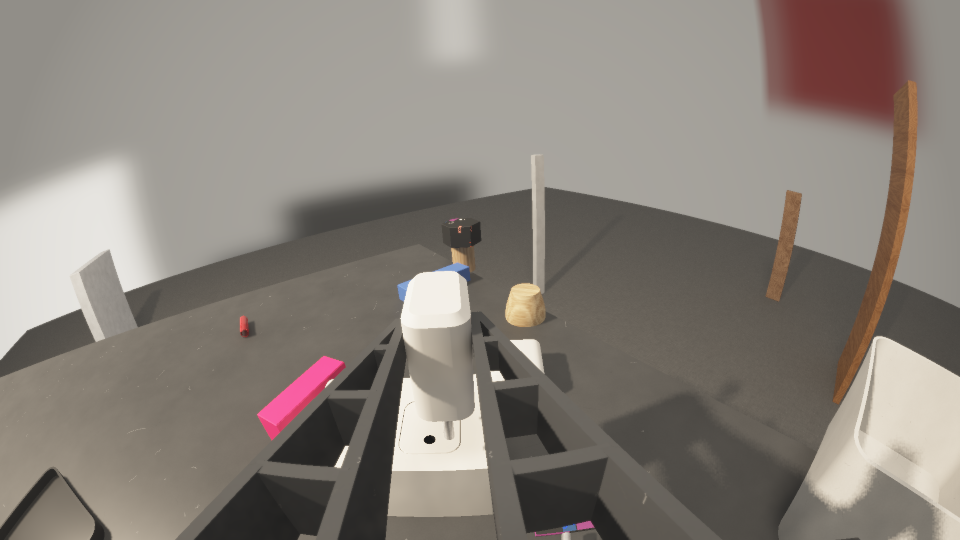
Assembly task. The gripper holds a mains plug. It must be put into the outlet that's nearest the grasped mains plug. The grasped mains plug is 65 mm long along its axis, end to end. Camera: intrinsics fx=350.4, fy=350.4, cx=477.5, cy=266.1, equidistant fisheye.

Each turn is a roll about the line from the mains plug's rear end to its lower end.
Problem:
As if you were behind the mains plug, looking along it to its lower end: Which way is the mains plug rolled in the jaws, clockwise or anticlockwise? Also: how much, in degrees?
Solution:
0°
